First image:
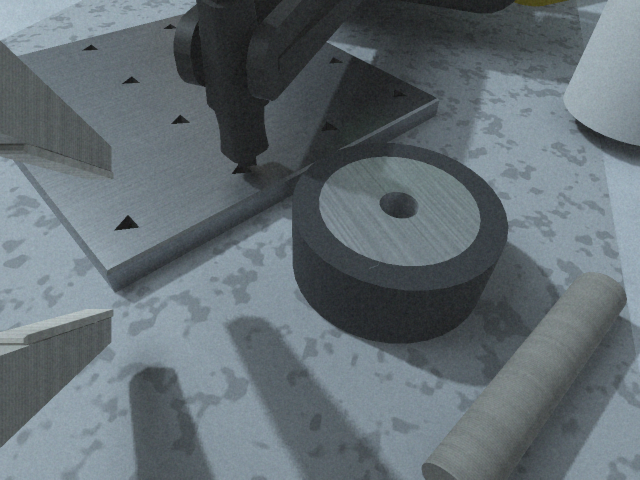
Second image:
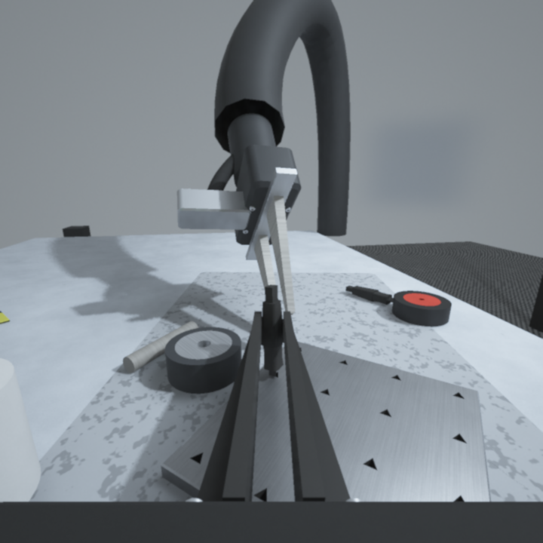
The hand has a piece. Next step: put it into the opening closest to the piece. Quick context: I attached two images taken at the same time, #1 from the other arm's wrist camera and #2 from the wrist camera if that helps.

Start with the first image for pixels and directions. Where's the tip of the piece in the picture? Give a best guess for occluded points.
(246, 163)
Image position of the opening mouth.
(241, 169)
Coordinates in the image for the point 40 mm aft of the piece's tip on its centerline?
(229, 31)
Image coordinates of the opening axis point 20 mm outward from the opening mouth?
(234, 108)
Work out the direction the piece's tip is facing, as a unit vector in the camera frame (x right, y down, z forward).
[-0.05, 0.59, 0.80]
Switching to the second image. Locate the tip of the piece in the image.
(273, 375)
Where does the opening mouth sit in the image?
(275, 374)
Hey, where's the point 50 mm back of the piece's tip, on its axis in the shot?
(271, 298)
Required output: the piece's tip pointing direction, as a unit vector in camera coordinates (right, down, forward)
[0.03, 0.98, 0.17]
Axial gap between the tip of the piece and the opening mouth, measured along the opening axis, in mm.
1.1 mm
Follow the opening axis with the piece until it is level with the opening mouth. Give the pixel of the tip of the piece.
(273, 376)
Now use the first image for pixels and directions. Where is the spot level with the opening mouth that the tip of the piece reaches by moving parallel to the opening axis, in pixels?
(247, 166)
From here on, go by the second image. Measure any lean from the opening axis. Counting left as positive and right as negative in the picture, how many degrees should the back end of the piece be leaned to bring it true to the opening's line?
-2°
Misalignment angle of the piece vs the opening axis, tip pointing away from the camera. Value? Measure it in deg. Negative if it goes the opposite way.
-6
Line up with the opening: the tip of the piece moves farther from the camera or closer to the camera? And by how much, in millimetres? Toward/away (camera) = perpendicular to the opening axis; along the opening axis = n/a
Farther, 2.0 mm
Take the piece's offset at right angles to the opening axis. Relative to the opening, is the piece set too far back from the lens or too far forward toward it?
Too far forward toward the lens, 2.0 mm.
